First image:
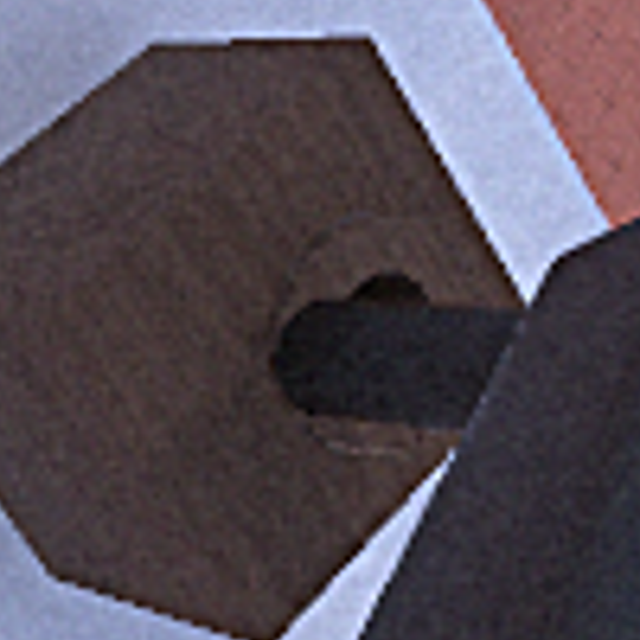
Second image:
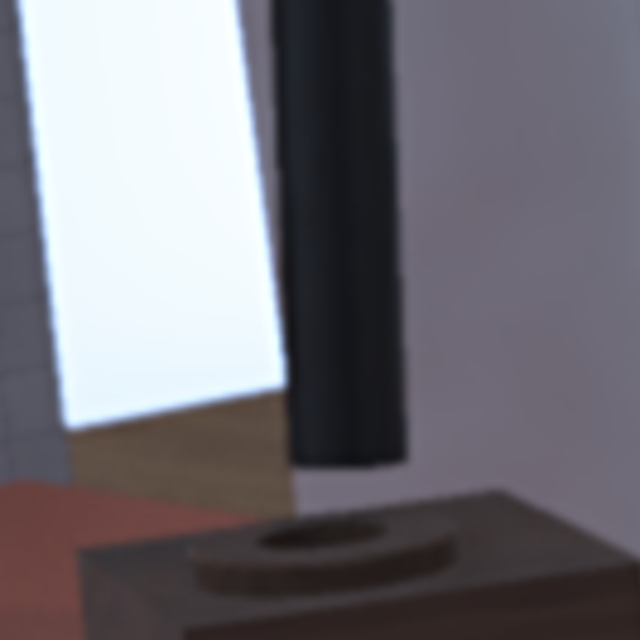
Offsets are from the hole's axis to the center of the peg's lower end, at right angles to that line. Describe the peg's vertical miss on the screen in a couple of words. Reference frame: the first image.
Too far down

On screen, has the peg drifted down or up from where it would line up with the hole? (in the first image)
Down

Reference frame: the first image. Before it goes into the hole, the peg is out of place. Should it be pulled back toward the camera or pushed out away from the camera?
Pushed out

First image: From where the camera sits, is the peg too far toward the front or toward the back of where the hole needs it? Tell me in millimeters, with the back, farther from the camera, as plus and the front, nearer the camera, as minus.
-9.8 mm

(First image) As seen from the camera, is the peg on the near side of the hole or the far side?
near

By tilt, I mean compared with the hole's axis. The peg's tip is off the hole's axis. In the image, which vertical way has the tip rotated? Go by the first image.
Down

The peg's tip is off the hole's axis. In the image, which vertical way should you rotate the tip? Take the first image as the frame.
Up

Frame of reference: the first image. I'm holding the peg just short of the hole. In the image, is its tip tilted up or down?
Down

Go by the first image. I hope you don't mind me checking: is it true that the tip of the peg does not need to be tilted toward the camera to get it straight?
No

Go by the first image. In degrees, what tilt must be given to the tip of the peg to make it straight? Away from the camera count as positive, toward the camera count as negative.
-3.1°
